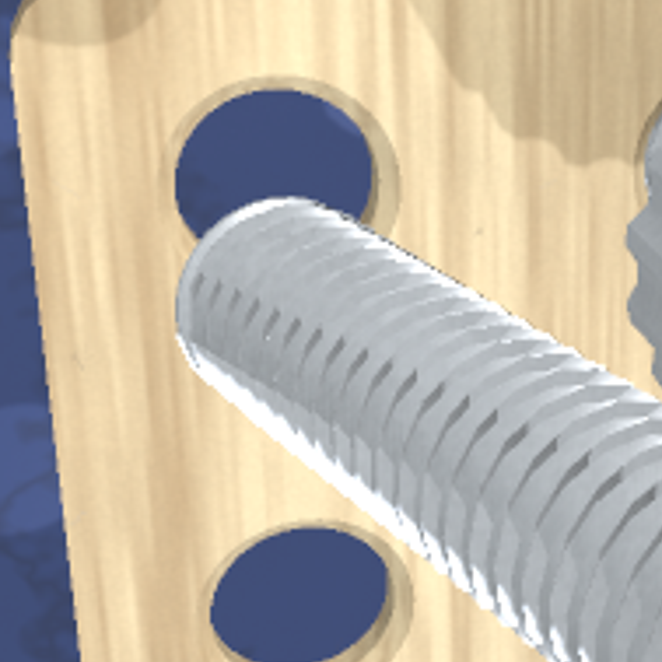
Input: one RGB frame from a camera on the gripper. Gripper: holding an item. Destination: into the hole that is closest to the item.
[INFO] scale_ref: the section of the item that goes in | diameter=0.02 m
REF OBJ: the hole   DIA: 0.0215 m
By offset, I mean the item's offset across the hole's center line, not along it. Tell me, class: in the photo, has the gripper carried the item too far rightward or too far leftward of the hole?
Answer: It has carried it too far leftward.
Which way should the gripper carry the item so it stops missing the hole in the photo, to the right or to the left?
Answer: It should carry it to the right.
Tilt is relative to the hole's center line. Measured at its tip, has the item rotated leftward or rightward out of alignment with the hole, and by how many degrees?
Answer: Leftward, 15°
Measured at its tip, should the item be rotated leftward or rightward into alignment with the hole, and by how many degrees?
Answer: Rightward, 15°
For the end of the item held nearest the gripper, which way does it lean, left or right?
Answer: right
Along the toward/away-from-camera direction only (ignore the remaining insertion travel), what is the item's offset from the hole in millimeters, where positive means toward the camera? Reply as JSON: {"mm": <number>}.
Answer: {"mm": 2}
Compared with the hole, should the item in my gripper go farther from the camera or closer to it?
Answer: It should go farther from the camera.
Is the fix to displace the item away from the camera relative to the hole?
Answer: Yes
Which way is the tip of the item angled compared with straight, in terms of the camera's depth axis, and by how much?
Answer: Toward the camera, 6°
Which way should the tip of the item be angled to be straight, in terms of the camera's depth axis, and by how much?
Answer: Away from the camera, 6°
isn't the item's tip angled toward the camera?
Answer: yes
